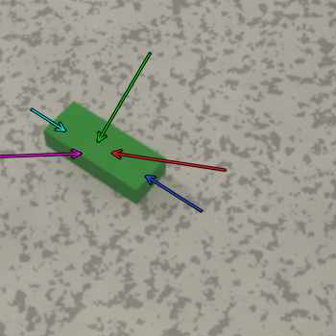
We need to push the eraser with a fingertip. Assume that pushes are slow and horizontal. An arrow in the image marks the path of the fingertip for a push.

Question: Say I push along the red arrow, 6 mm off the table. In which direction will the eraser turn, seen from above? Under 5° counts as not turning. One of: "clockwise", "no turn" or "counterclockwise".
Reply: clockwise
